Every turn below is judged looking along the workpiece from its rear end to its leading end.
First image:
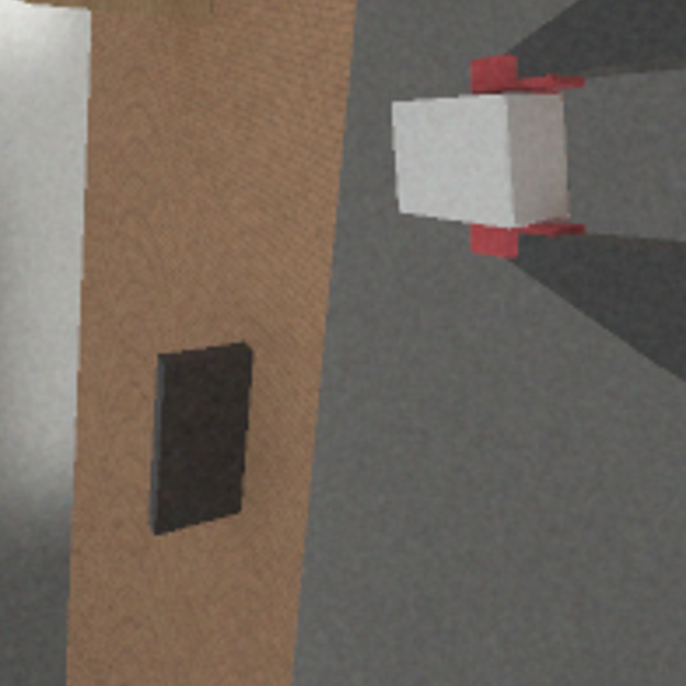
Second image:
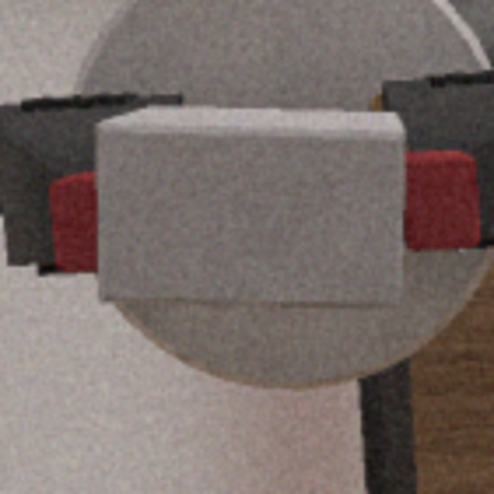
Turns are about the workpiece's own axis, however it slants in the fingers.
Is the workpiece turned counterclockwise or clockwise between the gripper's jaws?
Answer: Counterclockwise

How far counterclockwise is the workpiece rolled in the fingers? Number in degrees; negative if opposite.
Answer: 5
